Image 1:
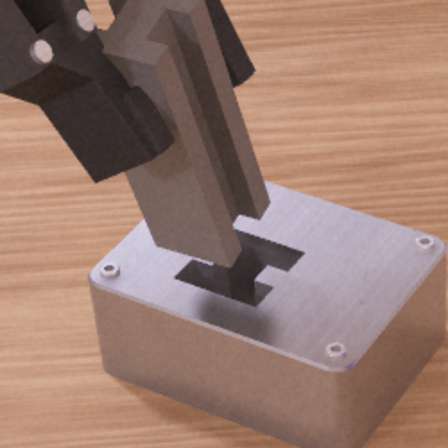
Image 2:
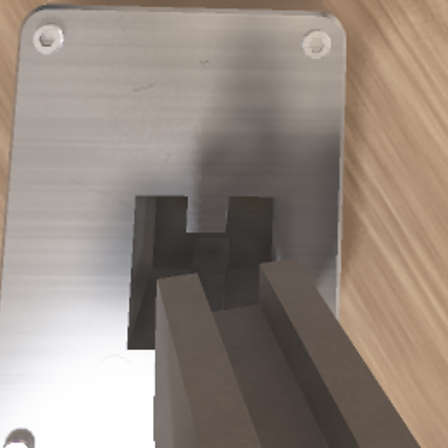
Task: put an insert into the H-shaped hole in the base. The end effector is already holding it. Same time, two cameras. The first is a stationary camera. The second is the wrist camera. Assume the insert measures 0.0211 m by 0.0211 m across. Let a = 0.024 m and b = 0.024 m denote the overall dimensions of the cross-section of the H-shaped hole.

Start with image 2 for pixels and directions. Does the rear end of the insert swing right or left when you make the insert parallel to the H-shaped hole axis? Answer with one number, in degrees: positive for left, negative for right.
+15
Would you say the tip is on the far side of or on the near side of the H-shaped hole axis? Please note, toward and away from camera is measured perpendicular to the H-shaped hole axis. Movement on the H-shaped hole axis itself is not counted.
Far side
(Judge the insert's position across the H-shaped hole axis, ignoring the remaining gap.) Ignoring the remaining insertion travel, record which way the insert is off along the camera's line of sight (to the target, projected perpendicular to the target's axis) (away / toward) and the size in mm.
Away, 3.0 mm
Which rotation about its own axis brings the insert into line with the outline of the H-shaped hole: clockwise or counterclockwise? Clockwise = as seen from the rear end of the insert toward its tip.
Clockwise
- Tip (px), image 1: (213, 224)
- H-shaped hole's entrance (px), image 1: (239, 265)
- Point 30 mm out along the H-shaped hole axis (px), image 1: (231, 166)
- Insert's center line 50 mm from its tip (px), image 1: (158, 79)
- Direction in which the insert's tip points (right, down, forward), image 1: [0.16, 0.52, 0.84]
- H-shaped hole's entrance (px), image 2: (203, 271)
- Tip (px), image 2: (227, 343)
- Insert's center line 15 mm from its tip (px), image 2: (252, 409)
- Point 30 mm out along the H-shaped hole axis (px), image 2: (185, 380)
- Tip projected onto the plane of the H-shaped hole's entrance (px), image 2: (231, 293)
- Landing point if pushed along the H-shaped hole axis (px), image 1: (218, 272)
